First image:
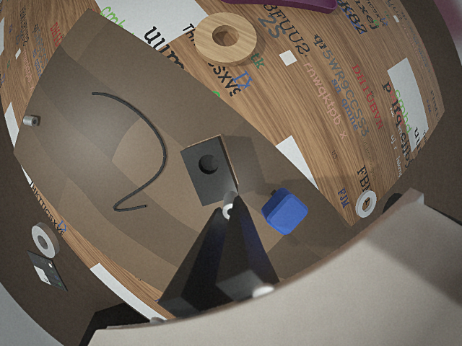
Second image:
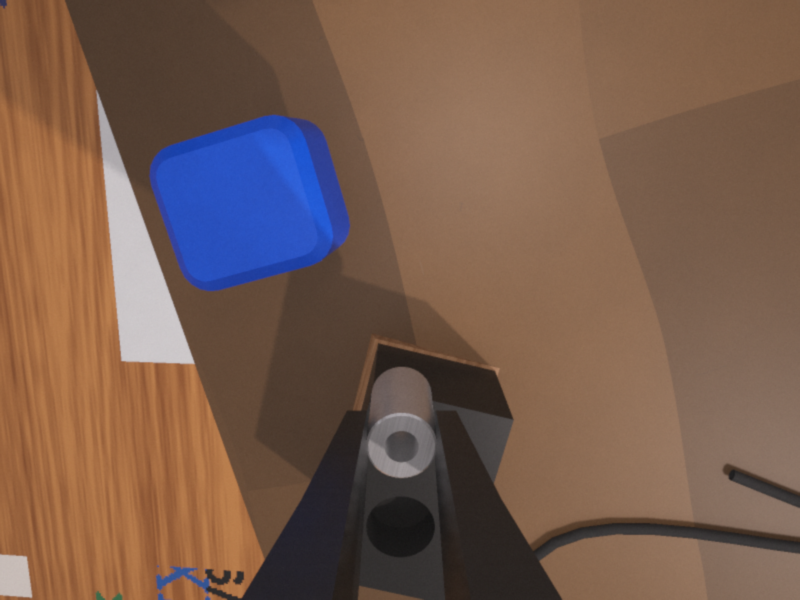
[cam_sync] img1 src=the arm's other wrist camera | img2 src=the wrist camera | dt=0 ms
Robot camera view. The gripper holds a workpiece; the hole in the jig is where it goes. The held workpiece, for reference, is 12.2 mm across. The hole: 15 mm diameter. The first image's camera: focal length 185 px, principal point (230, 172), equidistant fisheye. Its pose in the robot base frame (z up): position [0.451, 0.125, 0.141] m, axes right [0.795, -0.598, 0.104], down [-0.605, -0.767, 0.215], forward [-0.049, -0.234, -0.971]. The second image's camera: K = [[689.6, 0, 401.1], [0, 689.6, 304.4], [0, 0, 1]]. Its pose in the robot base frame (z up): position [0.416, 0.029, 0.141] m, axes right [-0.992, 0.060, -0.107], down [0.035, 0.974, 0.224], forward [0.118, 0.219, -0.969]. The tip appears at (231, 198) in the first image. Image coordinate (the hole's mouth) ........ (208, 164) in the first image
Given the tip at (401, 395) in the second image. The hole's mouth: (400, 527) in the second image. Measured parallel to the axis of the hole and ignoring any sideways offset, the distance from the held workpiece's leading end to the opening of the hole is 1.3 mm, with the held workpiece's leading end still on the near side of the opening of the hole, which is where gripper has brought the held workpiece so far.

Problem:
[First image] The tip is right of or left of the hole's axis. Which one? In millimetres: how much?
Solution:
right, 21.7 mm
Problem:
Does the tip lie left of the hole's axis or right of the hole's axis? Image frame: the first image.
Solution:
right
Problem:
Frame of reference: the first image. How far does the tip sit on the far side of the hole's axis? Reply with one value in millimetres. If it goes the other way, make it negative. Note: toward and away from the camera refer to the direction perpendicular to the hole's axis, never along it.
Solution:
+22.4
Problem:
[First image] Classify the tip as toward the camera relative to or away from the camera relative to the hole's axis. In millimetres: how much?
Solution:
away, 22.4 mm
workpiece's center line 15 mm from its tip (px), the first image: (231, 206)
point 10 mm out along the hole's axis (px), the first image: (206, 167)
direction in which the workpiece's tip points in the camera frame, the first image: [0.00, -0.25, 0.97]
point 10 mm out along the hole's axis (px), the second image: (400, 555)
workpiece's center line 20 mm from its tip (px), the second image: (401, 438)
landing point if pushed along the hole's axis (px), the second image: (401, 392)
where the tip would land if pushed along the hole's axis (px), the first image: (231, 197)
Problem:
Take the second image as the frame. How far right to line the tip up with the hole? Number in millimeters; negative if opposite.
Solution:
-0.2
